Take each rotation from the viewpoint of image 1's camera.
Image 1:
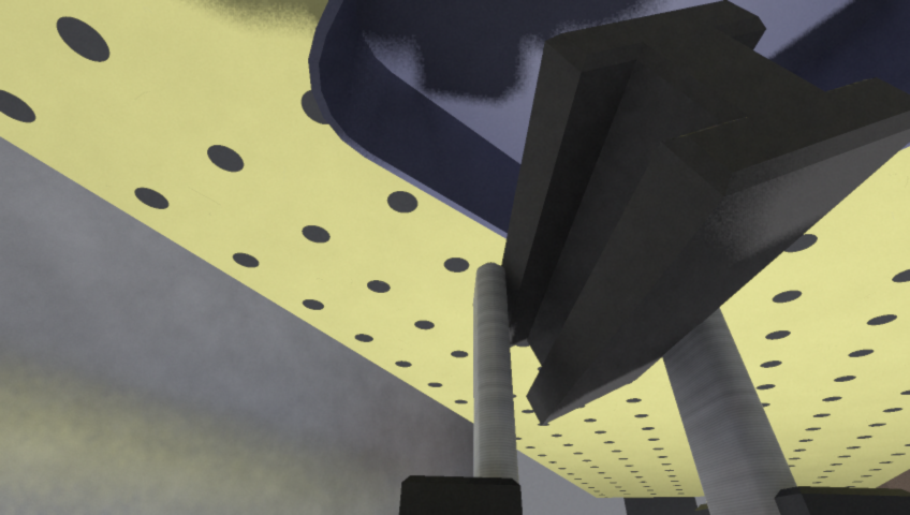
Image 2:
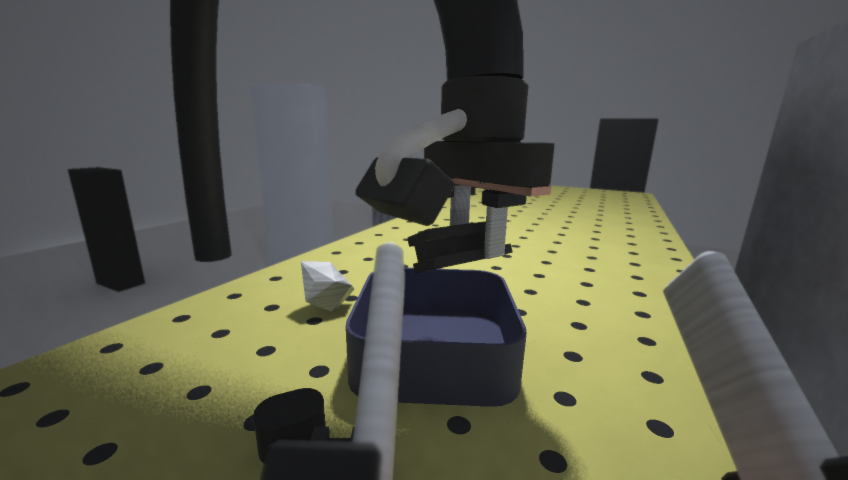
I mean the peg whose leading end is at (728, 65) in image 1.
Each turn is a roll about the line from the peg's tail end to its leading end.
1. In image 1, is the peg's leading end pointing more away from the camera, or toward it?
Toward
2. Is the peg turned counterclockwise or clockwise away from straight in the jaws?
Counterclockwise
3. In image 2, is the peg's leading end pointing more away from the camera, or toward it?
Toward
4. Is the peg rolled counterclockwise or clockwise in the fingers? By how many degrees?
Counterclockwise, 25°
